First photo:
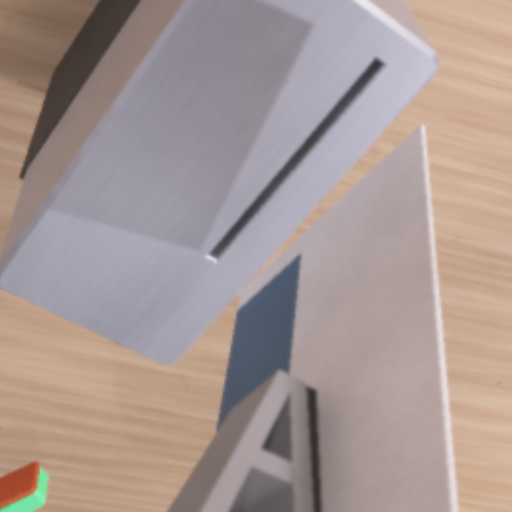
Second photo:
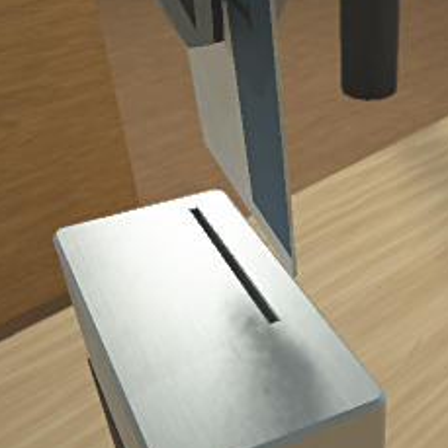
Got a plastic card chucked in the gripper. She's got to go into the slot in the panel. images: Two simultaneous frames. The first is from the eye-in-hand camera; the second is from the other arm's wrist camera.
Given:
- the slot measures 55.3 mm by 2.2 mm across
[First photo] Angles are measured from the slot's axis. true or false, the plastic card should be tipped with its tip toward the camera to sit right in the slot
false
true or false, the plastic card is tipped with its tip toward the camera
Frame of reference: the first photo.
true
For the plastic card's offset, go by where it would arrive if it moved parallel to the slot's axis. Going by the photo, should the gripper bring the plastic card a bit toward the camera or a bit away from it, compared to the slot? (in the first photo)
A bit toward the camera, 4 mm.
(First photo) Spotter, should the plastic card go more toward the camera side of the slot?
Yes
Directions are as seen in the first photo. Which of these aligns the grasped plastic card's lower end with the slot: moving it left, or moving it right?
Left
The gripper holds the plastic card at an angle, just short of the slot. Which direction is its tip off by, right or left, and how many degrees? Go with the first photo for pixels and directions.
Right, 11 degrees
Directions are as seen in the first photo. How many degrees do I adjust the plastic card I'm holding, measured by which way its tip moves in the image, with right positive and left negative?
-11°
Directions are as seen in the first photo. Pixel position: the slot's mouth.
(290, 167)
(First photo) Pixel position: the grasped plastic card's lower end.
(324, 216)
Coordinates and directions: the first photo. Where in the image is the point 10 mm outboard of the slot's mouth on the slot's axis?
(295, 193)
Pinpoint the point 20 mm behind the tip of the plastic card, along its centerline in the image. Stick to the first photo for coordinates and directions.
(318, 287)
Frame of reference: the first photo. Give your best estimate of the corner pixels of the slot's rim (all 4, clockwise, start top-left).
(375, 60), (383, 66), (217, 259), (208, 255)
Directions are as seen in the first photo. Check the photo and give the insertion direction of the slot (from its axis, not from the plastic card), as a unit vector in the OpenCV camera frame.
[-0.07, -0.57, 0.82]
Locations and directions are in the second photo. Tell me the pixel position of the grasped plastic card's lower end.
(247, 204)
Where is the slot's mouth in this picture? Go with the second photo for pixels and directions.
(230, 259)
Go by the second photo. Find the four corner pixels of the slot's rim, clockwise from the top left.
(189, 209), (197, 207), (278, 319), (269, 322)
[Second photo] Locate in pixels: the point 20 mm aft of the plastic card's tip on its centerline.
(237, 135)
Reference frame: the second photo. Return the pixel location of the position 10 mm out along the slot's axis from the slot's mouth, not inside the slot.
(225, 224)
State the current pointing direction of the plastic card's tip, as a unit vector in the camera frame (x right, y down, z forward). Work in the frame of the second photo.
[-0.03, 0.64, 0.77]
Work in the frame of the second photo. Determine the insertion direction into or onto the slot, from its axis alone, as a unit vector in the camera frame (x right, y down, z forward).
[-0.02, 0.77, 0.63]
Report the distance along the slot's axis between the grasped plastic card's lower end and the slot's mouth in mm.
14 mm
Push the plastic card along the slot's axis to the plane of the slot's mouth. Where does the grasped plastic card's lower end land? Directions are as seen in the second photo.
(252, 251)
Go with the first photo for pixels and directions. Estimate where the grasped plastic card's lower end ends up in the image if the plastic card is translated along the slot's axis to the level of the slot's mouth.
(315, 179)
